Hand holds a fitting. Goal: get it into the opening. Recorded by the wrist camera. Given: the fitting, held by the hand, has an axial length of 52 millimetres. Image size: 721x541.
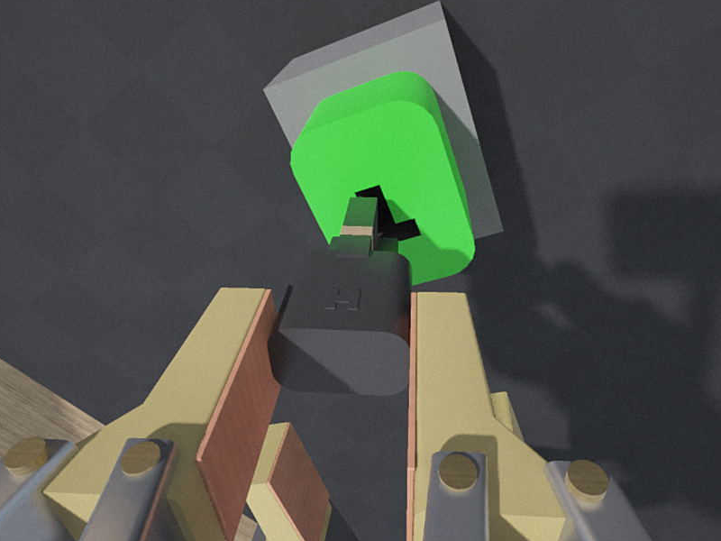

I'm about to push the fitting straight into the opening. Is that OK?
Not yet. Roll the fitting 20° counterclockwise, as seen from its tail end. Move the fitting 3.6 mm right. Then slide it straight in.
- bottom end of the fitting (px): (364, 226)
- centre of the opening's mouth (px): (379, 217)
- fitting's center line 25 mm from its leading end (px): (354, 279)
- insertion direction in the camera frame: [0.06, -0.55, 0.83]
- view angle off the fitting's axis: 31°
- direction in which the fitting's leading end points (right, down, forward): [0.06, -0.55, 0.83]
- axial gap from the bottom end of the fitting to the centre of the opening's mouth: 6.1 mm
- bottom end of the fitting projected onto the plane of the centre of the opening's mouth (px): (366, 215)
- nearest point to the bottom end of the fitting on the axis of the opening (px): (377, 227)
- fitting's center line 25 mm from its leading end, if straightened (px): (354, 280)
